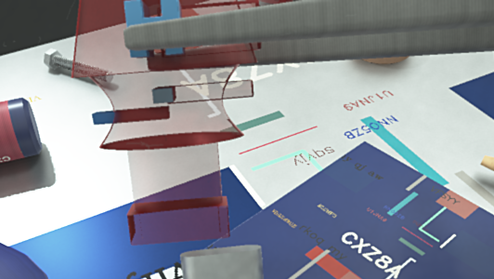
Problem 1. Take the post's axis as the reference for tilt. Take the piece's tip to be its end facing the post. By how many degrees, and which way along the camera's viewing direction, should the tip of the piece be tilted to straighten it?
7° toward the camera

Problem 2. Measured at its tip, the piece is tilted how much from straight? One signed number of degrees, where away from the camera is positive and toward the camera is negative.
+7°

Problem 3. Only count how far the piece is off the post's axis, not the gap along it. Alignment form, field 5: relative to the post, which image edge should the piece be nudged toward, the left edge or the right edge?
Right edge

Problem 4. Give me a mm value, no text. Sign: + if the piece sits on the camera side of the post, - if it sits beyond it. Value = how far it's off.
-9.5

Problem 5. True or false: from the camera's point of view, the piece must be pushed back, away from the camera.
False
